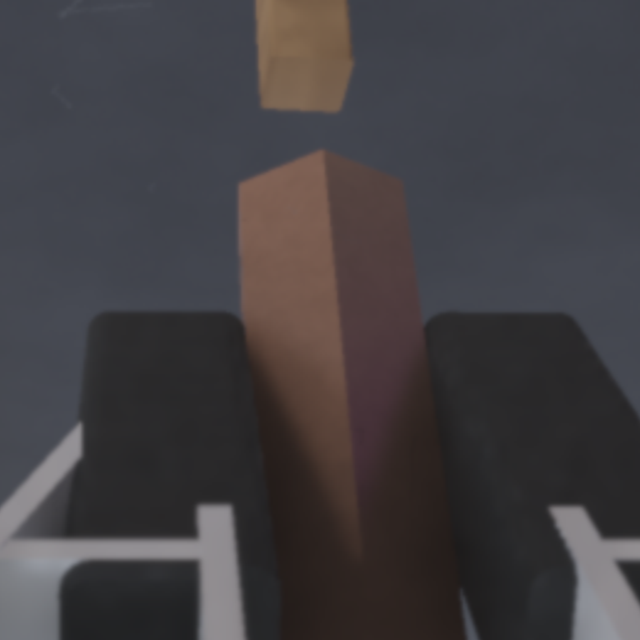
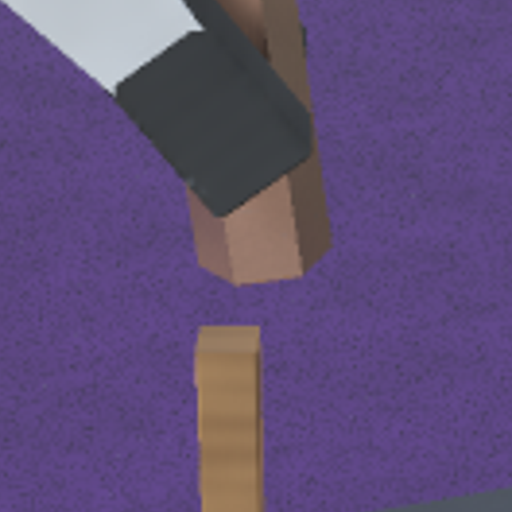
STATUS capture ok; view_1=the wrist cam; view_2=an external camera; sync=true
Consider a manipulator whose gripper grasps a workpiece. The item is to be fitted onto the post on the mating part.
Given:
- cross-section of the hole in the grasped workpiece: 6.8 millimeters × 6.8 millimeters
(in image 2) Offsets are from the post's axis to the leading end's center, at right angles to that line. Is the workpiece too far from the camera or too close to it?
Too far from the camera, by 0.8 mm.
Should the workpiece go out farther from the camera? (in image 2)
No
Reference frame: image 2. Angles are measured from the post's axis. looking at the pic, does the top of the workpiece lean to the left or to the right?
left
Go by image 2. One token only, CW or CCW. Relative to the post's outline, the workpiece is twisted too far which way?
CCW
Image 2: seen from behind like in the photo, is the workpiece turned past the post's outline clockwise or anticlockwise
anticlockwise
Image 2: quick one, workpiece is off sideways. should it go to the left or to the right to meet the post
to the left
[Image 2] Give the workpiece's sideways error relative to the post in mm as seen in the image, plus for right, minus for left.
+4.2 mm
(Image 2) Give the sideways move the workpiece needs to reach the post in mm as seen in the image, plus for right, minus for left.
-4.2 mm
